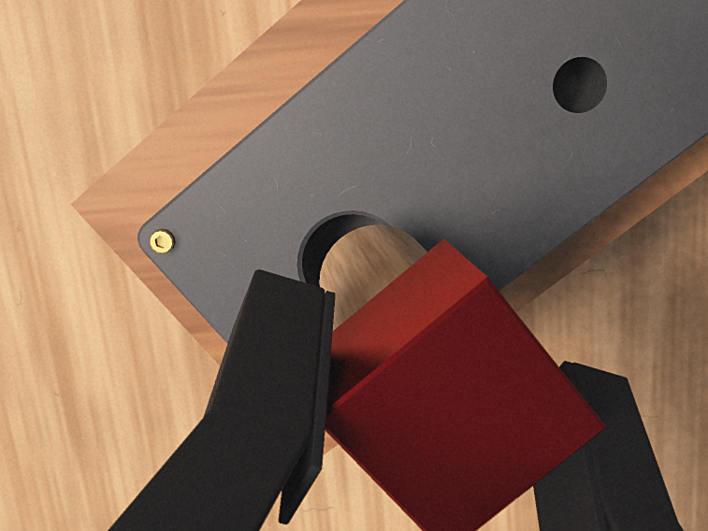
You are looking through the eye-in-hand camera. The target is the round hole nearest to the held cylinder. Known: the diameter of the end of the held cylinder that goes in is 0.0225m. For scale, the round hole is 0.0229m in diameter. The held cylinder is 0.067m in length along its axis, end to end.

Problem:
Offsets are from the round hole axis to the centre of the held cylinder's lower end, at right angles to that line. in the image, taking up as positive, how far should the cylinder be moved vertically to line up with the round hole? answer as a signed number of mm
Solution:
-2.2 mm
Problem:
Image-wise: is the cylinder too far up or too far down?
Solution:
Too far up
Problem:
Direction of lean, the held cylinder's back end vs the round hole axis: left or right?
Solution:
Right
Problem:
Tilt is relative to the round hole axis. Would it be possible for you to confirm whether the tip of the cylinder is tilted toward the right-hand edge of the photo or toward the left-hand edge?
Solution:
It is tilted toward the left-hand edge.
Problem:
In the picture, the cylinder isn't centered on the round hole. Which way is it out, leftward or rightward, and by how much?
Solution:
Rightward, 5.4 mm
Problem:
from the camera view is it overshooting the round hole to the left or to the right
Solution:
to the right
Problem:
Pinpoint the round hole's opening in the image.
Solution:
[352, 265]
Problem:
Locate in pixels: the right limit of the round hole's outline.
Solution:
[403, 265]
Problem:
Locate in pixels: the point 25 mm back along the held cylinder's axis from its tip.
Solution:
[400, 319]
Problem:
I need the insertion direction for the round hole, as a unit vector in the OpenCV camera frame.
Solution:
[0.00, -0.29, 0.96]
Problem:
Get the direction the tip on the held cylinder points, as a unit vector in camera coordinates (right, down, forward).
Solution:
[-0.16, -0.29, 0.94]
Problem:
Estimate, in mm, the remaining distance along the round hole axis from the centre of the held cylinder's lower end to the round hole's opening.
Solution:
Unclear from nearly end-on: roughly 6 to 25 mm. A side view would settle it.
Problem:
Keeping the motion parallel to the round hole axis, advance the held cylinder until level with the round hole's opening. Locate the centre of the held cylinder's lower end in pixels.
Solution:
[376, 256]
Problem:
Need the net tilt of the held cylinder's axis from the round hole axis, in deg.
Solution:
10
